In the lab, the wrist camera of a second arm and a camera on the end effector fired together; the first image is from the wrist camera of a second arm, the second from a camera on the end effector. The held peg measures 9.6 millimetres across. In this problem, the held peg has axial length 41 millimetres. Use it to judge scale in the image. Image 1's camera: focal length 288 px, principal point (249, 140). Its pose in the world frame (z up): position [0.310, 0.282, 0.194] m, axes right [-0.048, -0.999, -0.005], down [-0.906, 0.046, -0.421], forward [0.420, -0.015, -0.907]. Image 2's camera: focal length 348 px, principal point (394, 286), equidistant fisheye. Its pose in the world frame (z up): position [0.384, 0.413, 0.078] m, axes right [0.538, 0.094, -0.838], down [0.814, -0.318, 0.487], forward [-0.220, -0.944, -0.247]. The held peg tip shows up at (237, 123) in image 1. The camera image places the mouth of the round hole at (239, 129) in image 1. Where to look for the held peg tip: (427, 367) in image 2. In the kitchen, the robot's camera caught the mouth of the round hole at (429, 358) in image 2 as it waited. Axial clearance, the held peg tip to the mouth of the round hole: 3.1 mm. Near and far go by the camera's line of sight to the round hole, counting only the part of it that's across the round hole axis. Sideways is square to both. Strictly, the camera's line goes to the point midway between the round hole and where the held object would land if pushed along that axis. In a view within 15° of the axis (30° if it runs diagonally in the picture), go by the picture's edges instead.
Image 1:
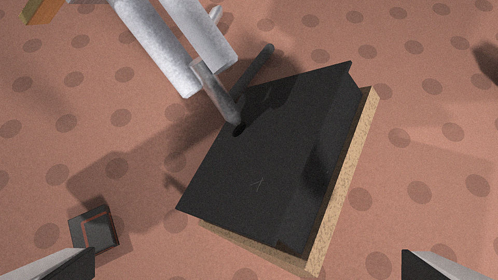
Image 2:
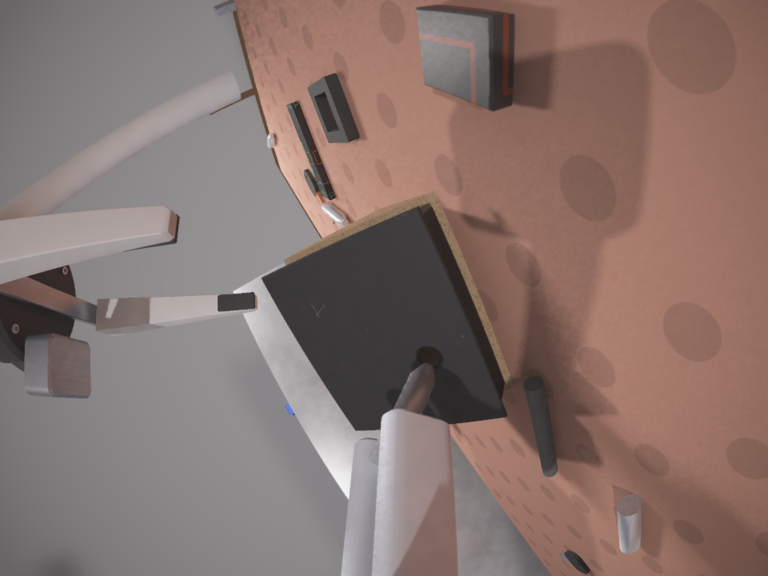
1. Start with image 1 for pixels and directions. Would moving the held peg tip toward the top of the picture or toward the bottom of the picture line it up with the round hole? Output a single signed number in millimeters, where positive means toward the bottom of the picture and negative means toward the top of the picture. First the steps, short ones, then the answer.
Leading end at (237, 123), round hole at (239, 129)
Gap along the axis ≈ 3.1 mm
Pushed straight in, it lands at (241, 126)
Its miss has a component of 3.6 px toward the top of the picture
Scale that way ≈ 1.77 px/mm
Offset = 3.6 / 1.77 = 2.0 mm
So: 2.0
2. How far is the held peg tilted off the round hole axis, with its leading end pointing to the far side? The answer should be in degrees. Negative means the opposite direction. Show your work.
If it were straight, the held peg would be seen about 64° from end-on
It's seen about 61° from end-on
Its rear end leans 64 - 61 = 3° to the near side, so its leading end points to the far side
So: 3
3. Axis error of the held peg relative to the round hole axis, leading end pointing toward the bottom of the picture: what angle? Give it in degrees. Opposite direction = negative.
12
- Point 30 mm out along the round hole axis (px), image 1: (200, 94)
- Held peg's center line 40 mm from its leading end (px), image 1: (197, 62)
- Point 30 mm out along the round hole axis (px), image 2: (402, 413)
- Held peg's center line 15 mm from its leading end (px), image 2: (413, 399)
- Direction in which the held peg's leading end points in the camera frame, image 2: [0.38, -0.60, 0.71]
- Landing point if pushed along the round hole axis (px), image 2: (429, 362)
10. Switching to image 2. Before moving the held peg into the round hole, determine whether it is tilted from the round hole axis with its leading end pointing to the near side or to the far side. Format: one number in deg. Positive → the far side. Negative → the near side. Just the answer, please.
-13
